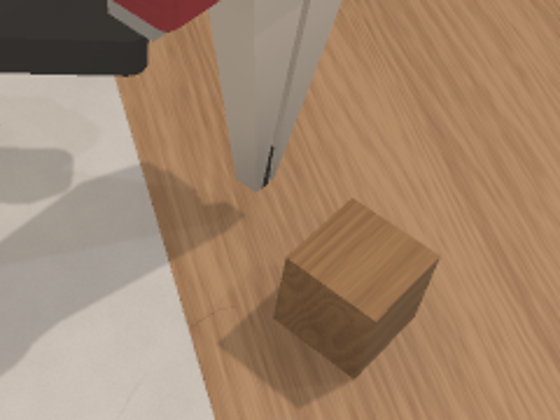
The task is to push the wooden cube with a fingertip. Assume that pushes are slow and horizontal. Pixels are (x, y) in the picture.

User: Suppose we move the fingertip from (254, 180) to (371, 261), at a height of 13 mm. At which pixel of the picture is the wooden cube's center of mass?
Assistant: (353, 288)

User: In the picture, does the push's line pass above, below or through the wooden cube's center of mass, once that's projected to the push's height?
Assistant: Above it

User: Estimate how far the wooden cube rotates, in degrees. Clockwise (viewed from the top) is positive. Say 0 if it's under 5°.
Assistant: 24
